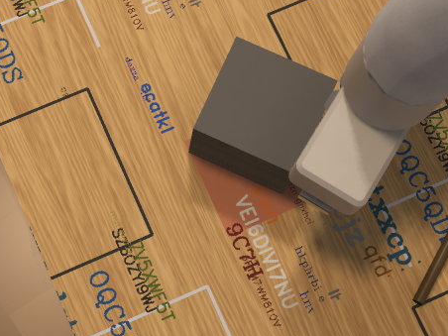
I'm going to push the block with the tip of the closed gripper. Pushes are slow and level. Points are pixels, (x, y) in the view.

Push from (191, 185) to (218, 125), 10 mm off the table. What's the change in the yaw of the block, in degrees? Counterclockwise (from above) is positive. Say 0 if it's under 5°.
-19
